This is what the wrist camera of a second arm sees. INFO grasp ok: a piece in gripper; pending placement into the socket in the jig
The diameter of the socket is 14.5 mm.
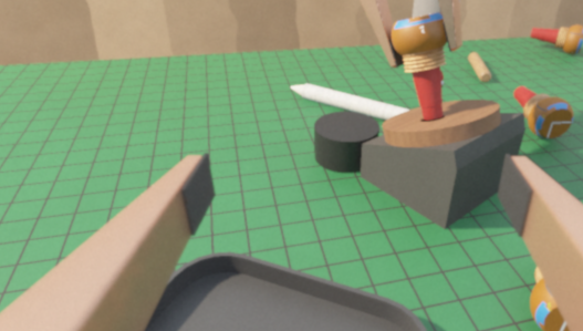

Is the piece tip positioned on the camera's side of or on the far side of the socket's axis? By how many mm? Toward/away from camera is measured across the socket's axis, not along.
Unclear from this view: somewhere between 2.0 mm to the camera's side and 11.0 mm to the far side. I'd look again from closer, or from another side.
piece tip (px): [433, 117]
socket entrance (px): [432, 118]
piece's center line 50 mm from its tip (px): [420, 35]
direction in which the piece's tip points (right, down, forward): [0.21, 0.92, 0.32]

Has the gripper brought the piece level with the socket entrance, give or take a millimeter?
yes
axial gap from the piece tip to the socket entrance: 0.1 mm
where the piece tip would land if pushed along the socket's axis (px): [433, 117]
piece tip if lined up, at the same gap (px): [432, 118]
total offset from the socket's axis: 2.1 mm
